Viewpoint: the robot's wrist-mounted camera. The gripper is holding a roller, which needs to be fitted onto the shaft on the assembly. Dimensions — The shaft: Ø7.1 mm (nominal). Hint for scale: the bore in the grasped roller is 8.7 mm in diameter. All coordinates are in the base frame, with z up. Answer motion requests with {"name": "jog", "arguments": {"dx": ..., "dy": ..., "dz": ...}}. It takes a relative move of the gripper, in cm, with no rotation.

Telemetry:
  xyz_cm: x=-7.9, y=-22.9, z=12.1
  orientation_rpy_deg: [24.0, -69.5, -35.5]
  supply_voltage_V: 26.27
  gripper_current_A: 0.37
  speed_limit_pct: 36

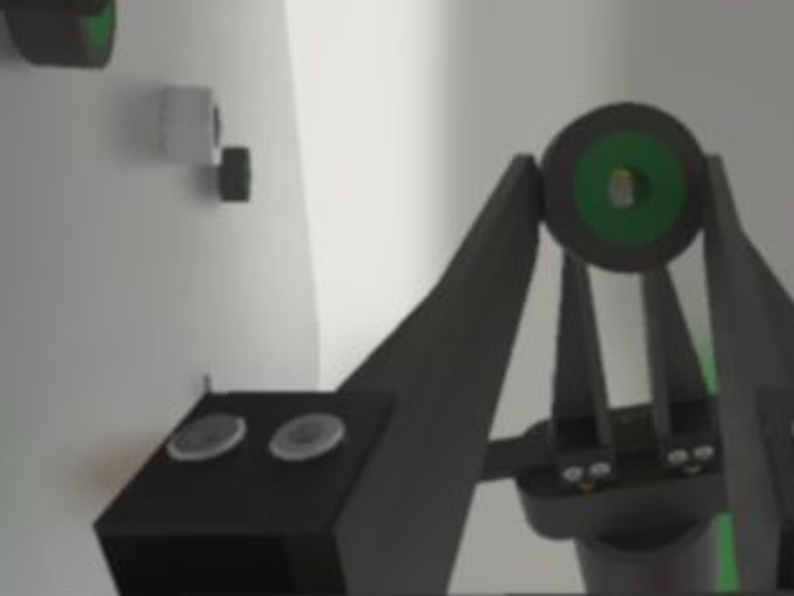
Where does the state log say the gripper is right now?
x=-7.9, y=-22.9, z=12.1
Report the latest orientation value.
[24.0, -69.5, -35.5]
